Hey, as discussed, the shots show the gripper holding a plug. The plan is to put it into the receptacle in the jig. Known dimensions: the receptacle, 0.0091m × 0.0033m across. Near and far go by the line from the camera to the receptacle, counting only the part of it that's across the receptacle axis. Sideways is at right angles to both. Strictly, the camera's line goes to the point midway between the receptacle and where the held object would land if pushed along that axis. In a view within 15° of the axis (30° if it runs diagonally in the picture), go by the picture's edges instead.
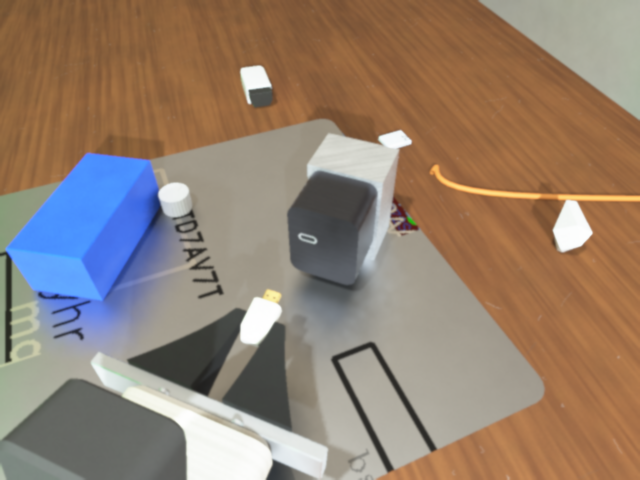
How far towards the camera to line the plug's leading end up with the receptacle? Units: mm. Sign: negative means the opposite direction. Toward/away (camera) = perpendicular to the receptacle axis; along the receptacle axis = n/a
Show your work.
Tip at [273, 292], receptacle at [307, 238]
Gap along the axis ≈ 43.0 mm
Pushed straight in, it lands at [307, 235]
Its miss has a component of 2.9 px closer to the camera
Scale that way ≈ 1.14 px/mm
Offset = 2.9 / 1.14 = 2.5 mm
So: -2.5

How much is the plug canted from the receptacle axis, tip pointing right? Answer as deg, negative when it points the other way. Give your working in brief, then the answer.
Tip at [273, 292]
20 mm back along its center line: [257, 327]
If it were straight, that would be at [255, 323]
The difference has a component of 3.2 px right
At about 2.1 px/mm, that's 3.2 / 2.1 = 1.5 mm
Its tail end leans asin(1.5 / 20) = 4° that way, so its tip points left
So: -4

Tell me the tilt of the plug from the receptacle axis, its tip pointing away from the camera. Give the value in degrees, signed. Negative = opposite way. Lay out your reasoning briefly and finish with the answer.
Tip at [273, 292]
20 mm back along its center line: [257, 327]
If it were straight, that would be at [255, 323]
The difference has a component of 3.4 px farther from the camera
At about 1.0 px/mm, that's 3.4 / 1.0 = 3.4 mm
Its tail end leans asin(3.4 / 20) = 10° that way, so its tip points closer to the camera
So: -10

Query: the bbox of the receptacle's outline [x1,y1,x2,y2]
[300, 234, 315, 242]

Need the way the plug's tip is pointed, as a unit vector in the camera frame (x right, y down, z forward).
[0.36, -0.79, 0.50]

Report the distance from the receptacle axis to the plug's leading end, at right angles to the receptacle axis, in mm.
2.7 mm
